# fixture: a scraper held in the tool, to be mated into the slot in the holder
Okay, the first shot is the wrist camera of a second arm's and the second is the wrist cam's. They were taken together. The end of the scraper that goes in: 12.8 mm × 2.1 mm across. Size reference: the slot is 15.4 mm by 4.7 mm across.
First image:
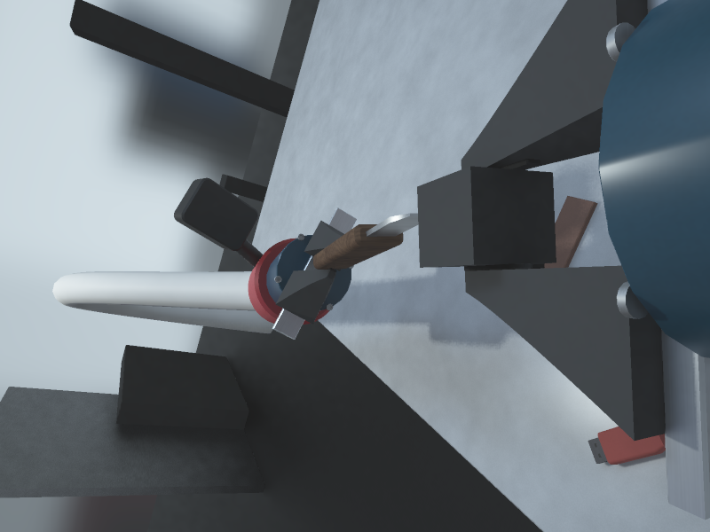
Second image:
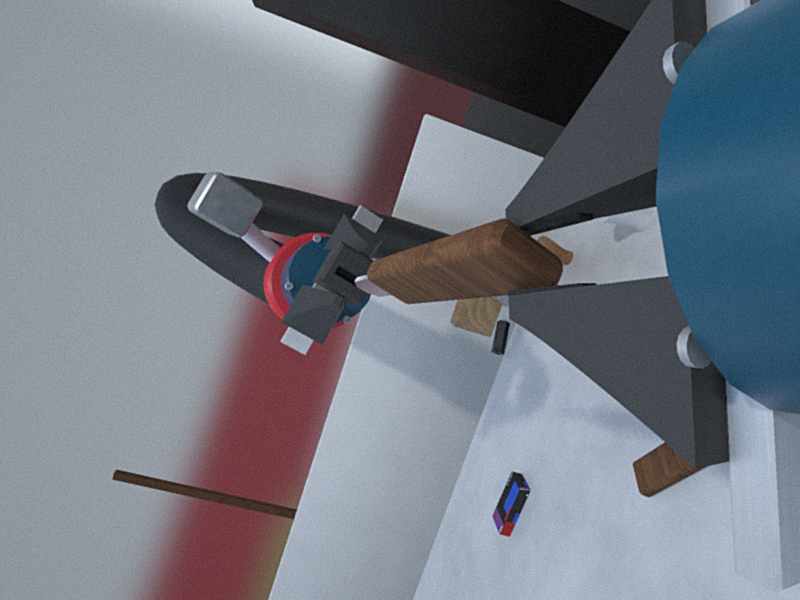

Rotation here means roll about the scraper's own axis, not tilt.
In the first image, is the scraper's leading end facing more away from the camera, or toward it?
Toward

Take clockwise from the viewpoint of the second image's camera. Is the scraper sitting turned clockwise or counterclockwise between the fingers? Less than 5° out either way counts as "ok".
Clockwise

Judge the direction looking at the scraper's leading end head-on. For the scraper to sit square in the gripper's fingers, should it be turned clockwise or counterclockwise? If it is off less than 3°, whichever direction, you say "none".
Clockwise

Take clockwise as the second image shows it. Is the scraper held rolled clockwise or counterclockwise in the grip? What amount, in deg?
Clockwise, 31°

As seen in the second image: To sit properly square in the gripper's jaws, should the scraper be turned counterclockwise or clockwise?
Counterclockwise
